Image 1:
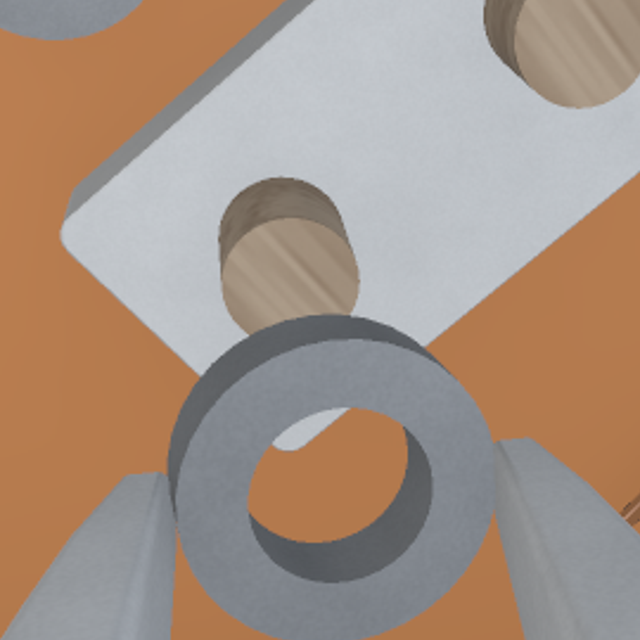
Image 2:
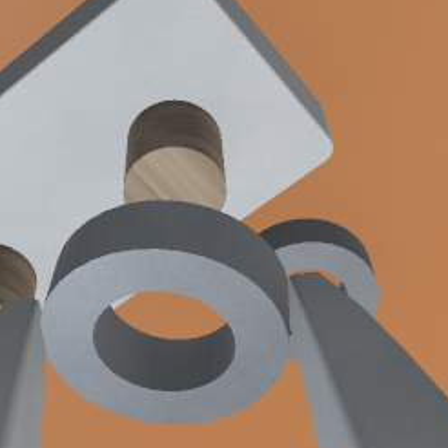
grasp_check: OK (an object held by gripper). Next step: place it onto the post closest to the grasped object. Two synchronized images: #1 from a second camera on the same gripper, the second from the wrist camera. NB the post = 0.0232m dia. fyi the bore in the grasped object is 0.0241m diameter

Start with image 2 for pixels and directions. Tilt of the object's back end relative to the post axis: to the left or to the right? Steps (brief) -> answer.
Leading end at [172, 292]
10 mm back along its center line: [165, 332]
If it were straight, that would be at [172, 326]
The difference has a component of 6.4 px to the left
At about 5.88 px/mm, that's 6.4 / 5.88 = 1.1 mm
Its back end leans asin(1.1 / 10) = 6° that way, so its leading end points to the right
Answer: Left
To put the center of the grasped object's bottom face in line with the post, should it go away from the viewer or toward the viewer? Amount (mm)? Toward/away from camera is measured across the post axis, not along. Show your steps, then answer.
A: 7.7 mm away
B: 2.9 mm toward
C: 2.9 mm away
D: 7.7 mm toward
Image 2: leading end at [172, 292], post at [175, 192]
Image 1: leading end at [322, 461], post at [291, 284]
Let g be the gap along the axis, d the offset away from image 2's camera, and s the offset to the right in image 2
s ≈ -0.7 mm
In image 2 it looks 17.6 mm out along the axis: 0.5 g + 0.86 d = 17.6
In image 1 it looks 24.6 mm out along the axis: 0.36 g - 0.92 d - 0.15 s = 24.6
Solving: g = 48.4 mm, d = -7.7 mm
Answer: A
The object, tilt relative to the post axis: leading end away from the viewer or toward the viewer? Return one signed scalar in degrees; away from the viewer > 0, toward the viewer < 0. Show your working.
Leading end at [172, 292]
10 mm back along its center line: [165, 332]
If it were straight, that would be at [172, 326]
The difference has a component of 5.9 px away from the viewer
At about 4.65 px/mm, that's 5.9 / 4.65 = 1.3 mm
Its back end leans asin(1.3 / 10) = 7° that way, so its leading end points toward the viewer
Answer: -7
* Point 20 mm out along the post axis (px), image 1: [300, 330]
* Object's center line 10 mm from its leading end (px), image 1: [337, 489]
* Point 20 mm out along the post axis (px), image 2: [175, 241]
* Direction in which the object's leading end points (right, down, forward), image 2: [0.05, -0.63, 0.77]
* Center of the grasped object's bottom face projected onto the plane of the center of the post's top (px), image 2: [171, 162]
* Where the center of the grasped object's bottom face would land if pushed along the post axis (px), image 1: [296, 326]
